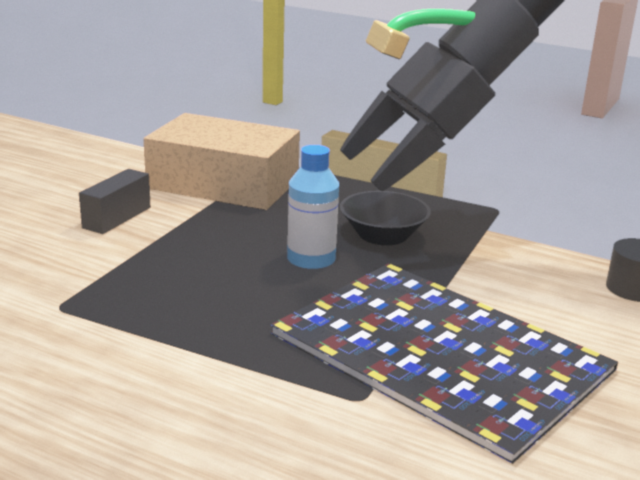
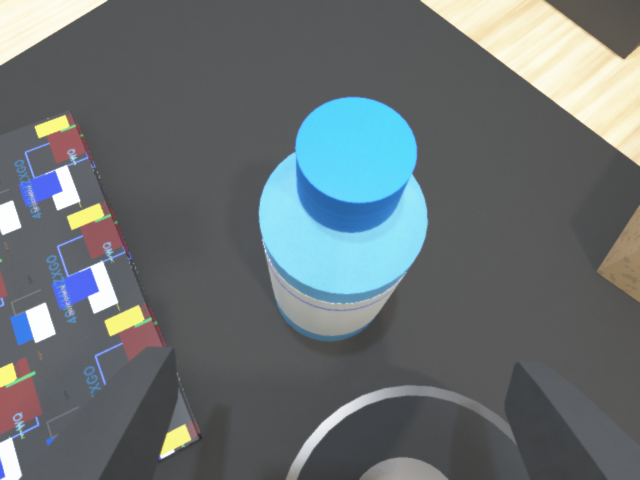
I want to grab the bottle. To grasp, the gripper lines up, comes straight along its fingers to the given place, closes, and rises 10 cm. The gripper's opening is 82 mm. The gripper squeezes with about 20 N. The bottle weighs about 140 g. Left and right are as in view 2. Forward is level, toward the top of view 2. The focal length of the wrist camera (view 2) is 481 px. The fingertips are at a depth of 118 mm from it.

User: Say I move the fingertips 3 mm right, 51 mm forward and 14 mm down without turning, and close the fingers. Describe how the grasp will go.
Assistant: It's held firmly, and lifts cleanly.

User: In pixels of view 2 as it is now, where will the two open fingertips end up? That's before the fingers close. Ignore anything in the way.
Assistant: (213, 205) and (476, 217)

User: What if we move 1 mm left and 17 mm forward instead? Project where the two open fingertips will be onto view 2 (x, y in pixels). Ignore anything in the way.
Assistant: (180, 301) and (496, 314)

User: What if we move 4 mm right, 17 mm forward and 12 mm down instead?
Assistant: (208, 312) and (498, 324)

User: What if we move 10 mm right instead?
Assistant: (216, 370) and (547, 383)

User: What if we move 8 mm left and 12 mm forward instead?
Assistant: (149, 323) and (472, 336)
